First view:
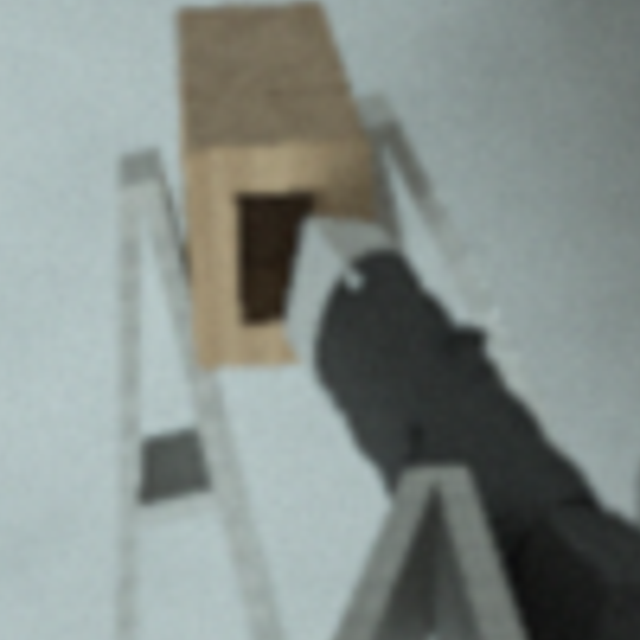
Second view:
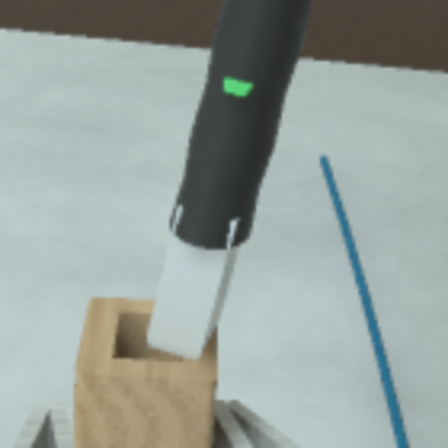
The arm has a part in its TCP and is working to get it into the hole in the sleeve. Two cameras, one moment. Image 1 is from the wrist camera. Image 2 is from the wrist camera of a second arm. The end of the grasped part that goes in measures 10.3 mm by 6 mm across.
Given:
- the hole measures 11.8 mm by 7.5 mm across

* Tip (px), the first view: x=326, y=274
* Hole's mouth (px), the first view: x=282, y=258
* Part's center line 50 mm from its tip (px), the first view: x=517, y=539
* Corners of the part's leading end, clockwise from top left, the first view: x=306, y=219, x=368, y=226, x=346, y=328, x=286, y=323
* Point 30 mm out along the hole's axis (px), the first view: x=309, y=405
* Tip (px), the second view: x=181, y=337
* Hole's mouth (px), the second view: x=149, y=335
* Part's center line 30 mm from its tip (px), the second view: x=250, y=70
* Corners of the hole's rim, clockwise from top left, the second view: x=119, y=311, x=183, y=315, x=181, y=362, x=112, y=358
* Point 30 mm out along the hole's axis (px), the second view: x=163, y=70
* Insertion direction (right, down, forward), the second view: [0.03, 0.87, 0.49]
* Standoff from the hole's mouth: 0.0008 m
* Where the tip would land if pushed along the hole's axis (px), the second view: x=181, y=343
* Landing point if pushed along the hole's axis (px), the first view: x=326, y=271

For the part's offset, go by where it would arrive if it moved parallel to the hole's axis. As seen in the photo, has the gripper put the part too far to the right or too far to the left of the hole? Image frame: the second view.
It has put it too far to the right.

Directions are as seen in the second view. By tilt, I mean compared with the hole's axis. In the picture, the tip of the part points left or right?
left

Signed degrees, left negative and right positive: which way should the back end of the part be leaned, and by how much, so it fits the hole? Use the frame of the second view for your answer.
-9.2°

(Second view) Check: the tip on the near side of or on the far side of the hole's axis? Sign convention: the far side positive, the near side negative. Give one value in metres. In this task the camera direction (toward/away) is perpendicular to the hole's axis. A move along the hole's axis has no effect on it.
-0.0014

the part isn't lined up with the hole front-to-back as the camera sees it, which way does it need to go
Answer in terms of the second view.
back, away from the camera

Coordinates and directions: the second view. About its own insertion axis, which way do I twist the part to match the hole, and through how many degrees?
Counterclockwise, through 12.3 degrees.

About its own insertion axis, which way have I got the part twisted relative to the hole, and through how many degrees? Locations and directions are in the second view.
Clockwise, through 12.3 degrees.

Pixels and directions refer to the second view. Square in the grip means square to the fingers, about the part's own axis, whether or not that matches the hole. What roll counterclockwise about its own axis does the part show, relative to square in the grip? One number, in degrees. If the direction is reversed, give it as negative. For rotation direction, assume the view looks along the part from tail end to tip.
-12.2
